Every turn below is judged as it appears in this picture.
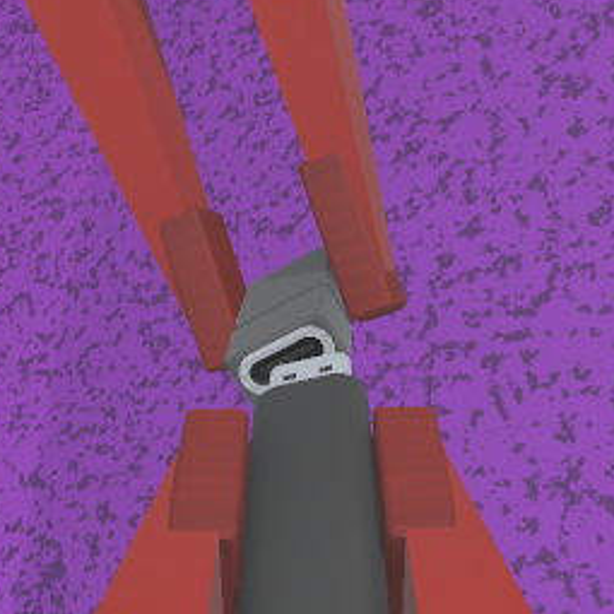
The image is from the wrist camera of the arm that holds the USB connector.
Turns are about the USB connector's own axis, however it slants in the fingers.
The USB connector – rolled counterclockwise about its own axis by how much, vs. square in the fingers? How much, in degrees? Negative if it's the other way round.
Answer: 14
